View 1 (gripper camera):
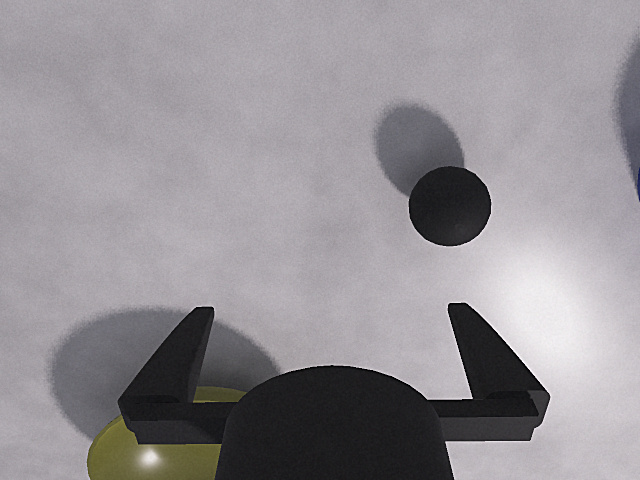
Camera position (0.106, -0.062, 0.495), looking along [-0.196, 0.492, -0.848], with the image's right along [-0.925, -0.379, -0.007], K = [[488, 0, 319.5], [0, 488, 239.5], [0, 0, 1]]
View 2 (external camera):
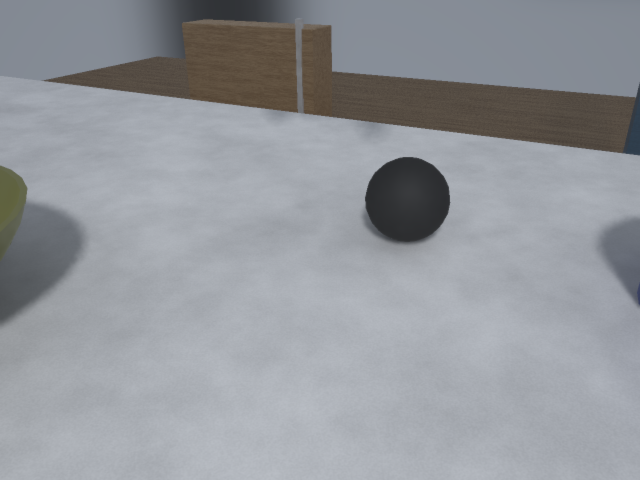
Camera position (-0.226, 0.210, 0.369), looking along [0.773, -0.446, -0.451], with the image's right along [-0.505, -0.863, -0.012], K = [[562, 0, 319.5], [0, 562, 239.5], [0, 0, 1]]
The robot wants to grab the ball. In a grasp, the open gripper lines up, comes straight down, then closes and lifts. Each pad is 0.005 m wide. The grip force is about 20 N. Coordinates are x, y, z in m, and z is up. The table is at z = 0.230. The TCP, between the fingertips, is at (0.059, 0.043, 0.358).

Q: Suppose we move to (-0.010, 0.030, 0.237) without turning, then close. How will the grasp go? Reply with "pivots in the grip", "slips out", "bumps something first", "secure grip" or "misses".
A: secure grip

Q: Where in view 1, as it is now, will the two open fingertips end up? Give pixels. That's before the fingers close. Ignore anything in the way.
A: (372, 195) and (517, 192)

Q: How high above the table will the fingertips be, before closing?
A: 0.007 m

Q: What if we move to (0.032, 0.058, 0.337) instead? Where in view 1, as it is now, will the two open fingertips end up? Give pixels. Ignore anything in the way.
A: (276, 322) and (476, 319)

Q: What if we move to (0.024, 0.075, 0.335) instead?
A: (280, 350) and (469, 347)

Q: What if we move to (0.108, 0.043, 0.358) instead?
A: (77, 268) and (323, 264)

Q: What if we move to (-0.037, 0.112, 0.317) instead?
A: (364, 404) and (521, 402)

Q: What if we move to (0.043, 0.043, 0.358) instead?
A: (257, 323) and (487, 320)

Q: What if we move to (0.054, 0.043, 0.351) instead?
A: (230, 302) and (455, 299)

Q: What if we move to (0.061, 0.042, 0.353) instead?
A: (213, 297) and (443, 294)

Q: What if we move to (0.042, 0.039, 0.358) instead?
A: (264, 317) and (496, 314)
